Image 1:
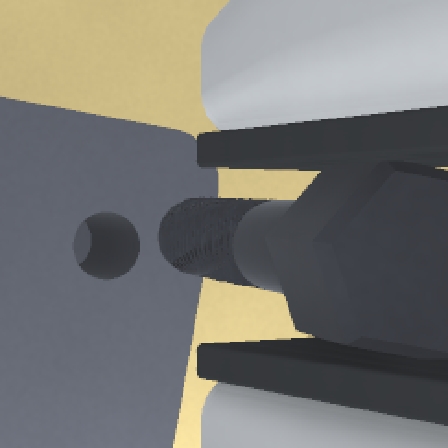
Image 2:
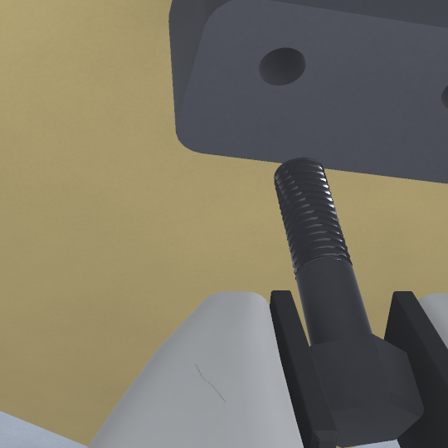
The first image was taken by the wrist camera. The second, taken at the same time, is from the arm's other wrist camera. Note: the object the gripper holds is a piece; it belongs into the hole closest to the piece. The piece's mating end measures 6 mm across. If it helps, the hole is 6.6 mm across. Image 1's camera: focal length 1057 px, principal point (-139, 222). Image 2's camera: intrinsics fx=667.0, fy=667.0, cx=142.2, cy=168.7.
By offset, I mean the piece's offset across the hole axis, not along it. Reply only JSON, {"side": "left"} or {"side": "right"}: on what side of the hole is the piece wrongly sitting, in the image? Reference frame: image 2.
{"side": "left"}
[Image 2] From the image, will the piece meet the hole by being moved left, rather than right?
No
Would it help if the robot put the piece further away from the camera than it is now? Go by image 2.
Yes
